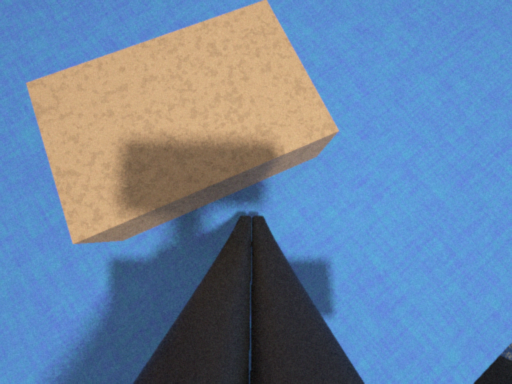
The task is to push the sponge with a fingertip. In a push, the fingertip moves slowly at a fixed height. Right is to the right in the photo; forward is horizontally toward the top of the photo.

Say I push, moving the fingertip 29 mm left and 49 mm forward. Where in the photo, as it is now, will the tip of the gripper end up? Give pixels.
[195, 131]

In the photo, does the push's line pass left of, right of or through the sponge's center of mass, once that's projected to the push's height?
Through it

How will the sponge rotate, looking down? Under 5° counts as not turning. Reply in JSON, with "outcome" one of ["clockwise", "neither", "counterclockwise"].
{"outcome": "neither"}

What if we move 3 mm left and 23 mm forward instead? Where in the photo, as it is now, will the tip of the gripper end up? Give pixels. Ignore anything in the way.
[246, 181]

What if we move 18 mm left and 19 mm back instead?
[212, 271]

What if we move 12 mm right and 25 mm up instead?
[286, 227]
